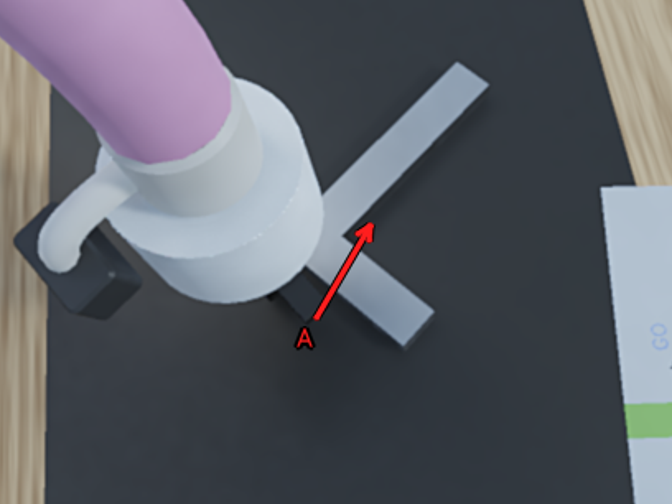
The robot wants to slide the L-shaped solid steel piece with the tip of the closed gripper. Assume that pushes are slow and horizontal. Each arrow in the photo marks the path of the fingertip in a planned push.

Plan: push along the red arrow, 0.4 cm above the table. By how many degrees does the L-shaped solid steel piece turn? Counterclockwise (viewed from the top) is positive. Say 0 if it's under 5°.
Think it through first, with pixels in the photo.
The push goes from [316, 317] to [370, 225].
In the photo, it goes mostly up.
The center of mass is at [383, 202].
The push's line passes through the center of mass.
Pushing up, through the center of mass, slides it with almost no turn.
Answer: 0
